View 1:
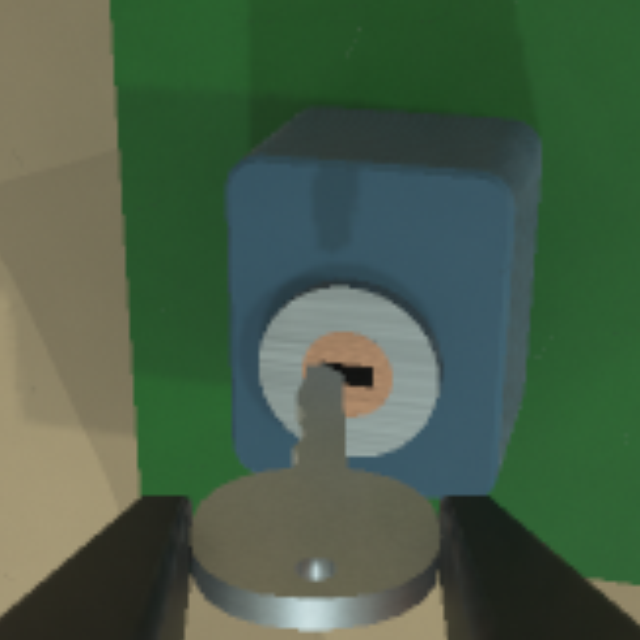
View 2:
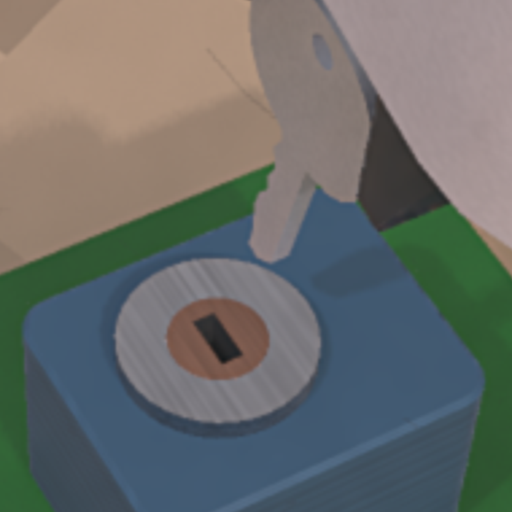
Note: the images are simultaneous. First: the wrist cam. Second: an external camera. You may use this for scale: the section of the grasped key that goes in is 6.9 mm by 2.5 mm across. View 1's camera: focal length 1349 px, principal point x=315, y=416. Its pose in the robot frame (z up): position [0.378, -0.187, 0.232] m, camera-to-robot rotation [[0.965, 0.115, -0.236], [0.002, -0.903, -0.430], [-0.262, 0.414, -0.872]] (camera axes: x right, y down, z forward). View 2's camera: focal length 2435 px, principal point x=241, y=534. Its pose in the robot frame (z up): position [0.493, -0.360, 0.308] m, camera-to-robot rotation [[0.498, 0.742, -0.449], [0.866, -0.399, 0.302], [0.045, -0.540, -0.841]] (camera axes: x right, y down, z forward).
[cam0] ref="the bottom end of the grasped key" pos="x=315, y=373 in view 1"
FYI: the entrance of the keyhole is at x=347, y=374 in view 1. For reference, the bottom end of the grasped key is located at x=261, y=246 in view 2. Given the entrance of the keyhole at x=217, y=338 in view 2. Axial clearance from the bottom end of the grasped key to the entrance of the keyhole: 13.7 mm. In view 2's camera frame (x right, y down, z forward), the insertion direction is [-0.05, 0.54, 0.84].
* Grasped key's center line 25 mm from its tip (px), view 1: x=315, y=468
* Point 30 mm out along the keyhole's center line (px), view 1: x=285, y=472
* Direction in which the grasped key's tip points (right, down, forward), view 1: [0.00, -0.45, 0.89]
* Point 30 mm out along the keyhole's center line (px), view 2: x=227, y=178
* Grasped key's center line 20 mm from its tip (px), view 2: x=290, y=170
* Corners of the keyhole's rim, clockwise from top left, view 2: x=192, y=322, x=214, y=312, x=244, y=355, x=221, y=364
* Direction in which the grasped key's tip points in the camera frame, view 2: [-0.15, 0.32, 0.94]
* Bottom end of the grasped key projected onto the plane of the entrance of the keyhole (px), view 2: x=256, y=316
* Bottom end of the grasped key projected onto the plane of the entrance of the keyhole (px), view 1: x=341, y=334
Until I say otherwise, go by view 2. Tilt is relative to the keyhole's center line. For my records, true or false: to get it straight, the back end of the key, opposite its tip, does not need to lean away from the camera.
False
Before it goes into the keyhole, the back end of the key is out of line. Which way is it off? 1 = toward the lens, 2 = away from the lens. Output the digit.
1
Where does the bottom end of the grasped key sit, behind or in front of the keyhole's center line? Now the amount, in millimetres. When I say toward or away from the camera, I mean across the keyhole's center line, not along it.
Behind, 3.9 mm
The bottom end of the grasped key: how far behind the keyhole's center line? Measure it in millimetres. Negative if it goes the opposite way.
3.9
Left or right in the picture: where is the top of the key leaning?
Right
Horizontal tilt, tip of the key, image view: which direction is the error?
Left
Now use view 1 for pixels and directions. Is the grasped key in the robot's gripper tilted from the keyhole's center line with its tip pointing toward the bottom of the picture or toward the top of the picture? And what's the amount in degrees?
Up, 1°
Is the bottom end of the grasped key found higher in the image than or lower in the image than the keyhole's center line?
Higher
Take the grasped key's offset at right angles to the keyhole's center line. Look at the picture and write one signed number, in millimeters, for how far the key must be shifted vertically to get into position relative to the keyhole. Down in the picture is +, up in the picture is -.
+5.9 mm
